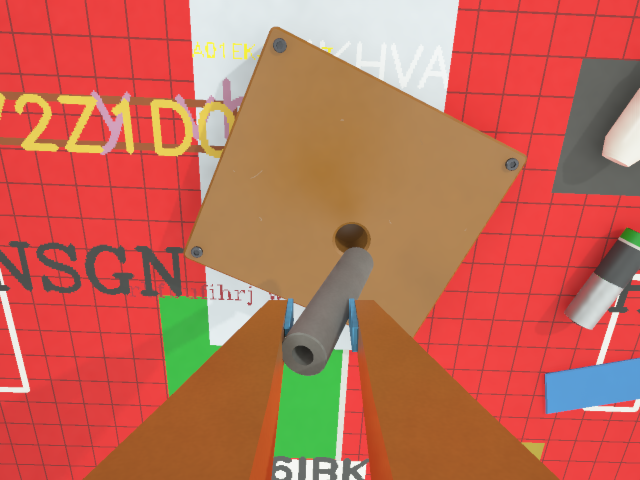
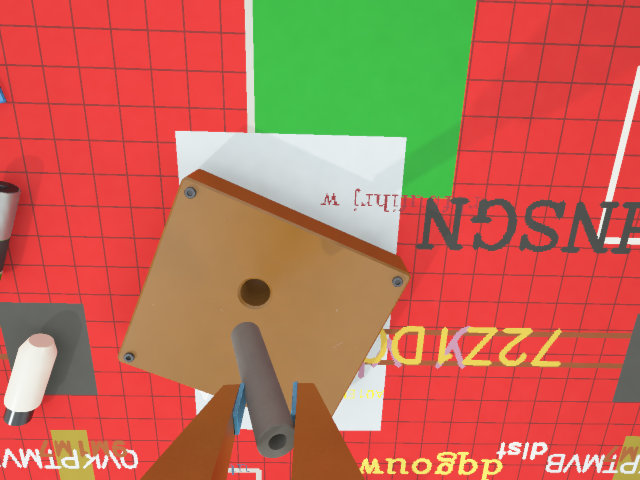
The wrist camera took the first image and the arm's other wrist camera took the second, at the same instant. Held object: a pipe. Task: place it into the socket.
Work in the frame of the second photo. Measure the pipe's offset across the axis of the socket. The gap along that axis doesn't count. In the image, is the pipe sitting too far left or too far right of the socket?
Right

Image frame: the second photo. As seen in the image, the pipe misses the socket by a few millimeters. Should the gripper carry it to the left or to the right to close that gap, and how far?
To the left, 1 mm

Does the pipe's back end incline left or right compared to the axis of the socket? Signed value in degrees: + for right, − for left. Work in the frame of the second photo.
16.3

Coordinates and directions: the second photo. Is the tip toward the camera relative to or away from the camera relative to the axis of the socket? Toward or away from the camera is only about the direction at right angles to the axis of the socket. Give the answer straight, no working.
away

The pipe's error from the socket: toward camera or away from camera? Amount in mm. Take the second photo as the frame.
Away from camera, 3 mm.
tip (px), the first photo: x=357, y=262
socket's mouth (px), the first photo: x=351, y=240
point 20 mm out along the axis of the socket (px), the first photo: x=354, y=258
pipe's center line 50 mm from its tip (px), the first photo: x=314, y=336
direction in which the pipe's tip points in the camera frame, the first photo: [0.29, -0.33, 0.90]
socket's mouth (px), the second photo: x=254, y=293
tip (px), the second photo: x=245, y=334
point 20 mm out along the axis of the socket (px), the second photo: x=248, y=314
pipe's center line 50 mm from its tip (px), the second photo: x=271, y=420
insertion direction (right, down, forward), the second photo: [-0.02, -0.32, 0.95]
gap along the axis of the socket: 31 mm
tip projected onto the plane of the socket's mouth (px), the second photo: x=255, y=300
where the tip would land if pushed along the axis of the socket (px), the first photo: x=351, y=233

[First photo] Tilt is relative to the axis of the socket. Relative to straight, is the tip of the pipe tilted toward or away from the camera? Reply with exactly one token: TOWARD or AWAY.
AWAY

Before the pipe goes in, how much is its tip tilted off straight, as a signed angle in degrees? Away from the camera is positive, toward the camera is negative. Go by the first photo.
+4.3°
